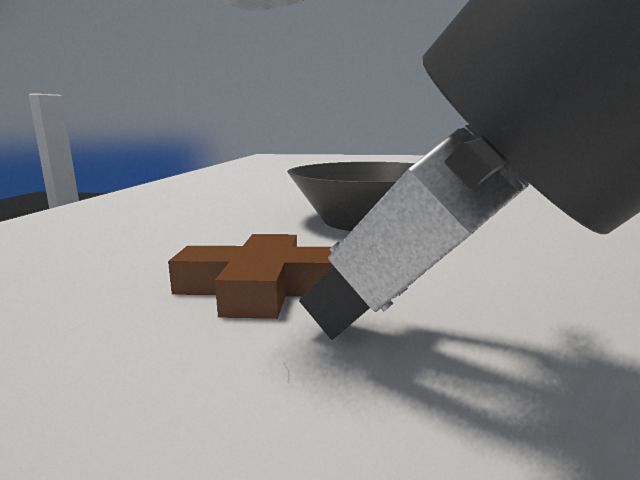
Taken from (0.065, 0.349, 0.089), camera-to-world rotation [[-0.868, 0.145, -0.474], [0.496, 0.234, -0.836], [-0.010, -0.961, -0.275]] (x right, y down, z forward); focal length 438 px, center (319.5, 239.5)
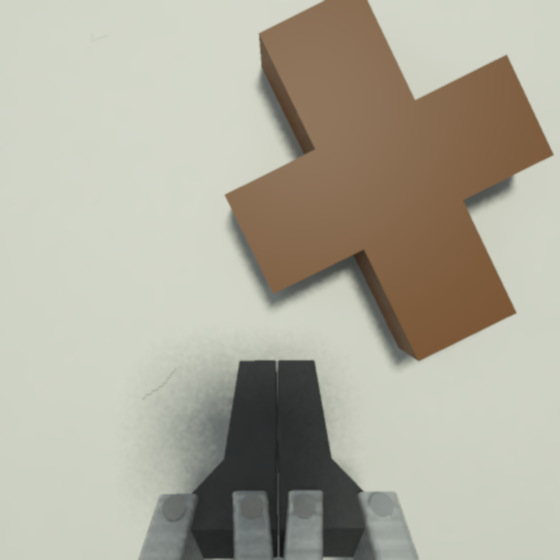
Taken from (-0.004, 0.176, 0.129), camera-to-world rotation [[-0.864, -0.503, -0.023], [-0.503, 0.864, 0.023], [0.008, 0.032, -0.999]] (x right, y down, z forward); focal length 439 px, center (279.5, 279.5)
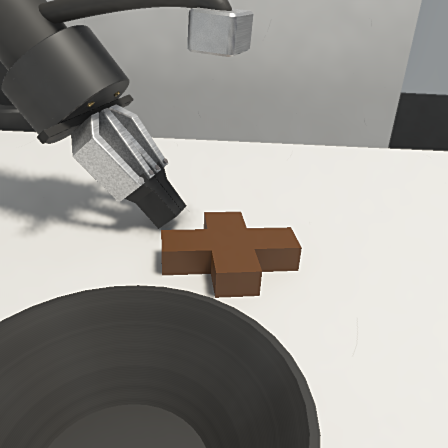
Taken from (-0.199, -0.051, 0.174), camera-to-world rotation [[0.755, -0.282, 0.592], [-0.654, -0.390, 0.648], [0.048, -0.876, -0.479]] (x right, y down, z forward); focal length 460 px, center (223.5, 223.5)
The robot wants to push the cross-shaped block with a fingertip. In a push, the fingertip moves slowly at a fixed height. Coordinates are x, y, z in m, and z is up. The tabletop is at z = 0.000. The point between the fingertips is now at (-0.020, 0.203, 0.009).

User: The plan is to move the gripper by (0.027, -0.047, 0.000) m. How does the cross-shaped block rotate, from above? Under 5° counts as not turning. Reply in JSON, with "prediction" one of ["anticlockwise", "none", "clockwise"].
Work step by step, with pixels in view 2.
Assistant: The push goes from (277, 382) to (279, 184).
In view 2, it goes mostly up.
The center of mass is at (380, 181).
The push's line passes left of the center of mass.
Pushing up, left of the center of mass, turns it clockwise.
Answer: {"prediction": "clockwise"}
